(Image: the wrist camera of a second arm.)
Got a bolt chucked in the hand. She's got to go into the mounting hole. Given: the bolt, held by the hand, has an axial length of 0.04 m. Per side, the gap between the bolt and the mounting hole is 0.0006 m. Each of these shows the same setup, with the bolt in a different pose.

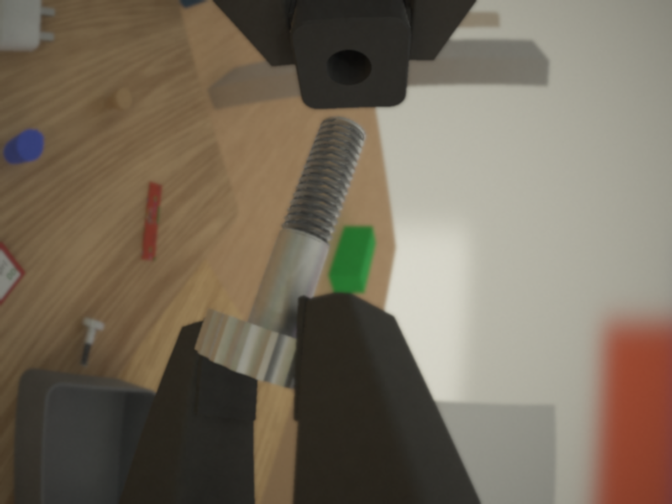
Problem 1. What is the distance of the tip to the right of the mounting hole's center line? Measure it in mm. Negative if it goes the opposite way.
-1.0
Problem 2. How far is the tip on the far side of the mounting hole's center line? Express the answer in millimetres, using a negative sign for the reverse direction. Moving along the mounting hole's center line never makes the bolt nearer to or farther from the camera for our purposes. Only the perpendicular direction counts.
-1.6
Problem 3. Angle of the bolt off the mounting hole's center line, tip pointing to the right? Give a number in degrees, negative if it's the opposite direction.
17

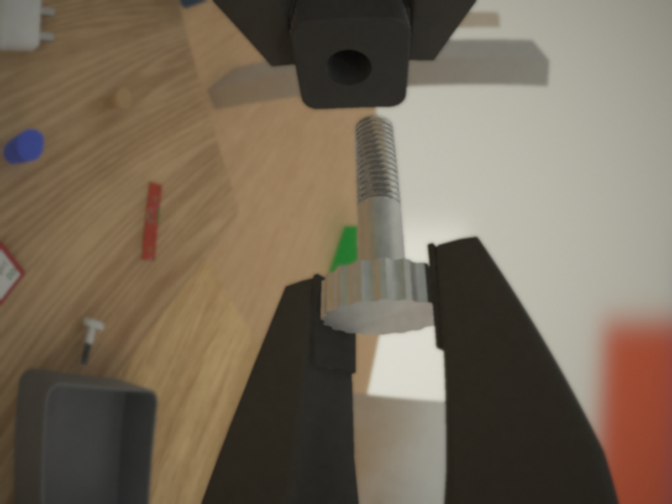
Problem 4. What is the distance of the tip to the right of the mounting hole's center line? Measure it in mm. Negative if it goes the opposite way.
4.5
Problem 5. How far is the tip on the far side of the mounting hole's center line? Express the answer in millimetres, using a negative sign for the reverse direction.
9.2
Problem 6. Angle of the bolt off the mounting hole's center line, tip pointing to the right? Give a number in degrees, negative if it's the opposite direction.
0
